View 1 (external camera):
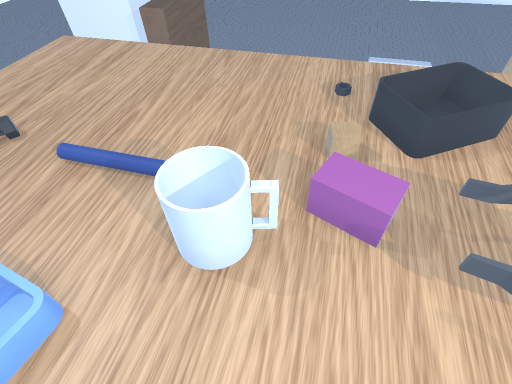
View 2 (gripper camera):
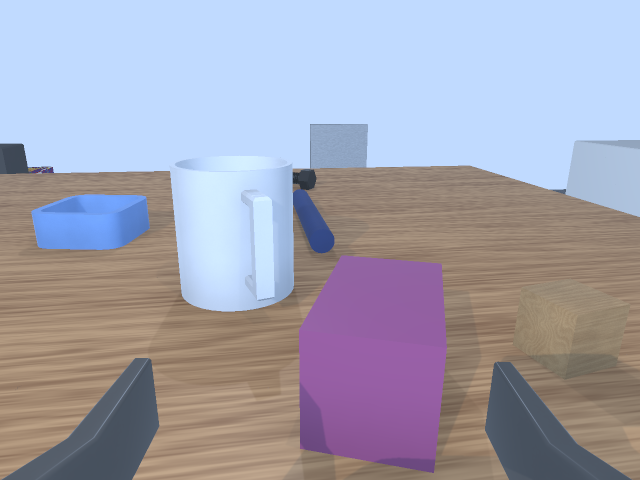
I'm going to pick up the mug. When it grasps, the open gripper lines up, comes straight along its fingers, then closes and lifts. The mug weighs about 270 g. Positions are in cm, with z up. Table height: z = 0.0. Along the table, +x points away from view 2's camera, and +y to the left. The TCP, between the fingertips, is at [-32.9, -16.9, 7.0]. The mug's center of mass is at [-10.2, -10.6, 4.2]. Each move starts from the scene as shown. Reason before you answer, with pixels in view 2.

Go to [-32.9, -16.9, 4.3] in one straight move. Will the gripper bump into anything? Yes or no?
Path of the gripper's tip: [321, 395] to [321, 479]
Height above the table: 7.0 cm to 4.3 cm
Nothing is in the way.
Answer: No

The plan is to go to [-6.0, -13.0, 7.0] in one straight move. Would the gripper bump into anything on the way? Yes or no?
Path of the gripper's tip: [321, 395] to [274, 190]
Height above the table: 7.0 cm to 7.0 cm
After 10.9 cm, a finger hits the block at [446, 347].
Answer: Yes
